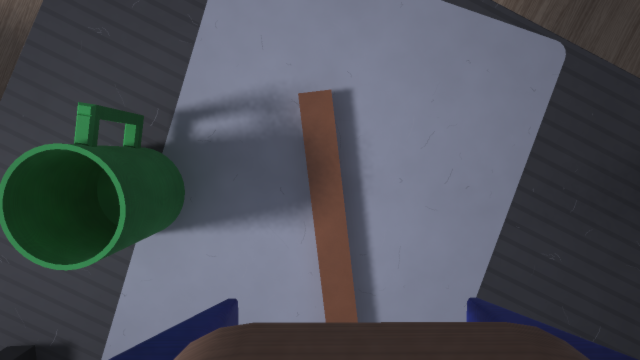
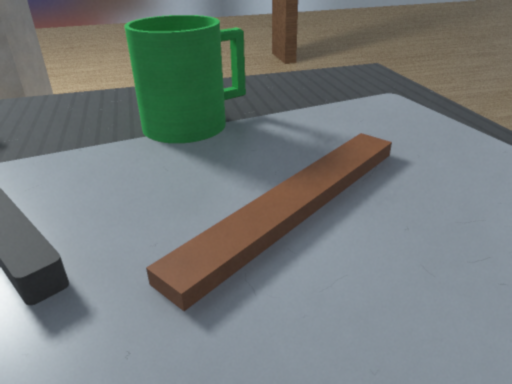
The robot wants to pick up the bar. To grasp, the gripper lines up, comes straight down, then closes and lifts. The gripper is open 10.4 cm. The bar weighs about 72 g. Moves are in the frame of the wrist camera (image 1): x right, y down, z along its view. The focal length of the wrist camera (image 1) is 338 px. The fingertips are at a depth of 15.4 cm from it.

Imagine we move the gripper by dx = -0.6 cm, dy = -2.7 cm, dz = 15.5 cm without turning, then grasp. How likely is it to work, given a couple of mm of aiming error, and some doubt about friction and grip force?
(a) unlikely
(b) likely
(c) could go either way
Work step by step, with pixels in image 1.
Open fingertips: (272, 216) and (386, 216)
Their height above the table: 0.2 cm
Way in: clear.
The fingers overlap it by 1.0 cm from their tips.
Width at the pads: 3.0 cm
Once gripped, the pads press on it about 5° from head-on.
Weight: about 72 g
Center of mass: (329, 217), 0.1 cm horizontally from the middle of where it's gripped
The pads can hold that.
Answer: b
